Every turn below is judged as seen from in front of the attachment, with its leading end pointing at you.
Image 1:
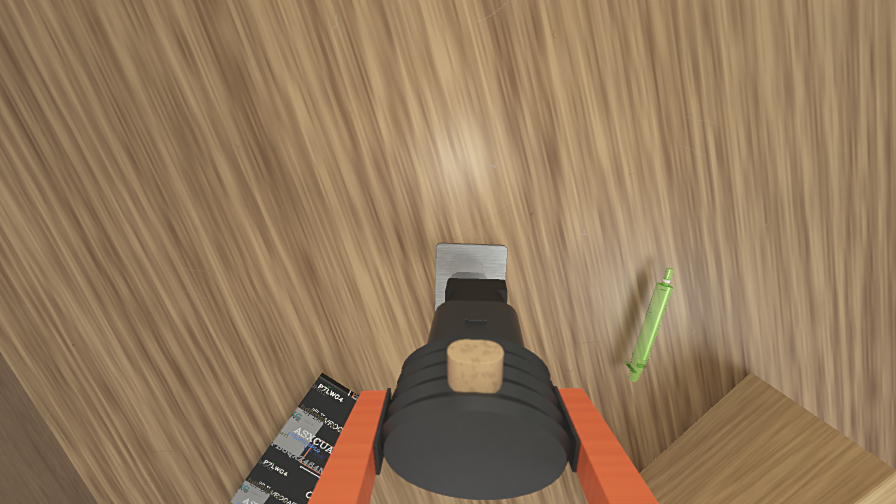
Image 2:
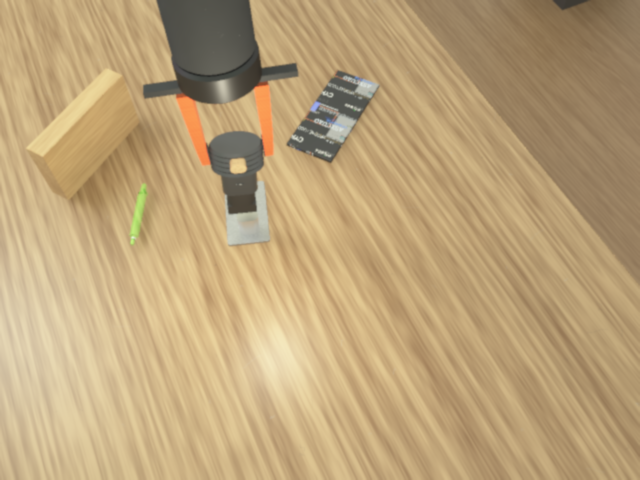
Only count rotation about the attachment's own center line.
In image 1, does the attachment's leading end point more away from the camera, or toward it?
away
